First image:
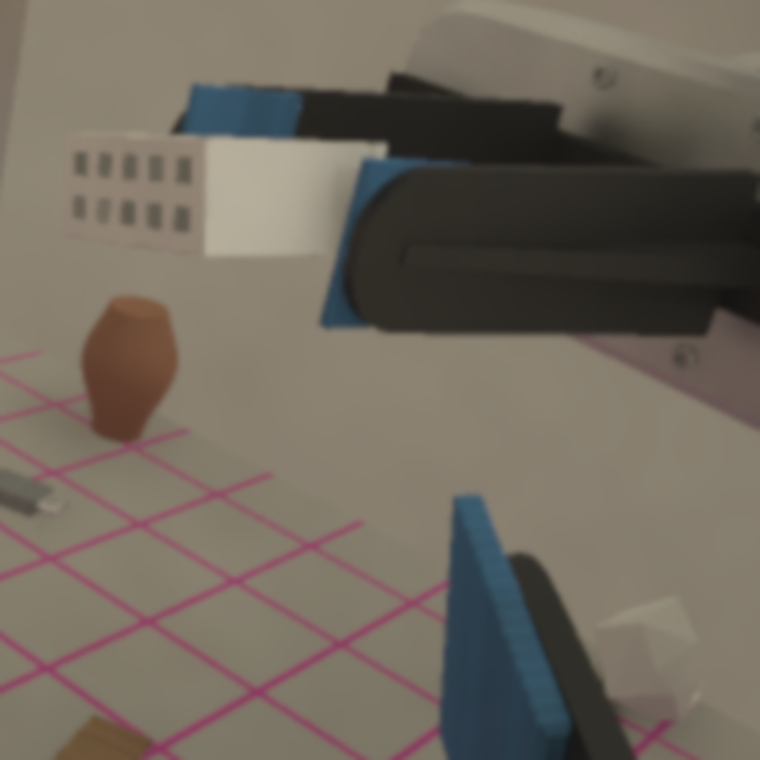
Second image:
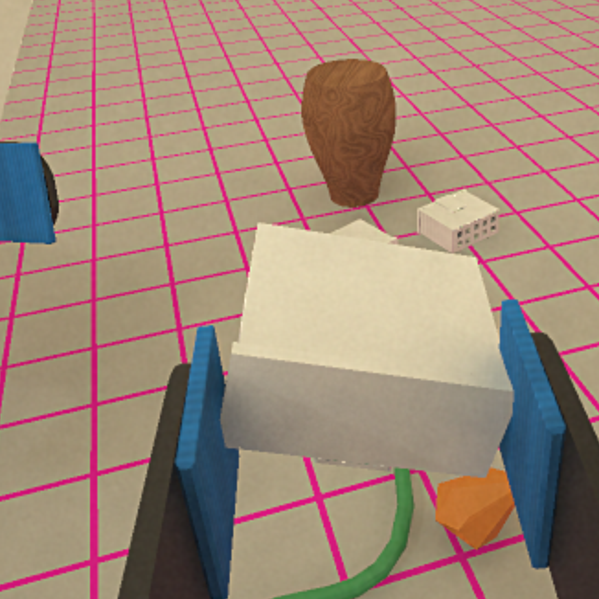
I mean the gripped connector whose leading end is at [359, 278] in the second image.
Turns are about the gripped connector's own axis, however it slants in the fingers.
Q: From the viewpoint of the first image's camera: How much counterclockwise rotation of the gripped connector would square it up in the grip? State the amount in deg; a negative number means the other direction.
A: -15
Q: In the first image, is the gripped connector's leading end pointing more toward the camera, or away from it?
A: toward
